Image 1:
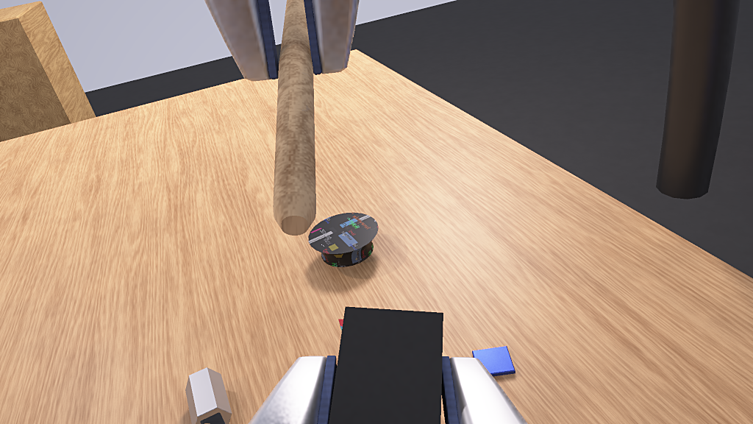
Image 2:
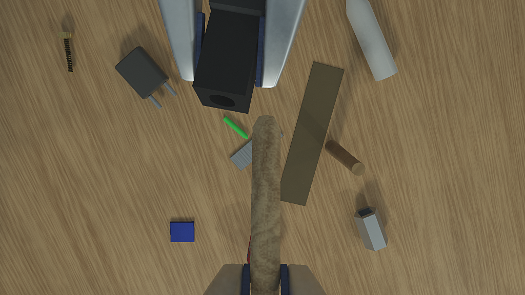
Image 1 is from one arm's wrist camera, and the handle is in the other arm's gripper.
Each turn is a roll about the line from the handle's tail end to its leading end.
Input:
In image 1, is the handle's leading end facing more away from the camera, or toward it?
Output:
Toward
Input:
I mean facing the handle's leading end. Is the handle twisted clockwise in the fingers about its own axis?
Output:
Yes
